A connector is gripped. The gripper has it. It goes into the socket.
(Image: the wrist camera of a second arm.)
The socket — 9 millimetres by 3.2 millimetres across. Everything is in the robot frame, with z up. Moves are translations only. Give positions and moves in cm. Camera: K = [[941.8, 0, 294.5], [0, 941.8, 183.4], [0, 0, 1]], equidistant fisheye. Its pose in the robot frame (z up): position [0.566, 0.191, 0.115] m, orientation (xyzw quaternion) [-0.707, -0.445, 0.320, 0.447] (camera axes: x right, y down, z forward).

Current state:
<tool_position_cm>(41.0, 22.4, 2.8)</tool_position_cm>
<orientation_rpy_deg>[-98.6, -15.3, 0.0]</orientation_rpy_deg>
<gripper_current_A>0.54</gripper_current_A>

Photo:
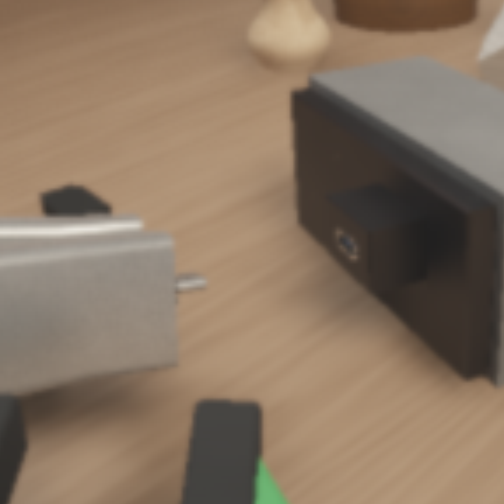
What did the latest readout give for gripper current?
0.54 A

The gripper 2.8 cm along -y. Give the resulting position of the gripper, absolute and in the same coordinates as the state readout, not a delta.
(41.0, 19.6, 2.8)
